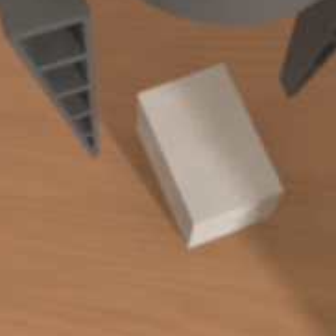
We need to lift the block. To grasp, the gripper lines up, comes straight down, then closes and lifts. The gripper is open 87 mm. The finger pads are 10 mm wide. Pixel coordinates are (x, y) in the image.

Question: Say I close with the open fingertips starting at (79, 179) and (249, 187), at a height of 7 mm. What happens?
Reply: A finger hits the block on the way in.
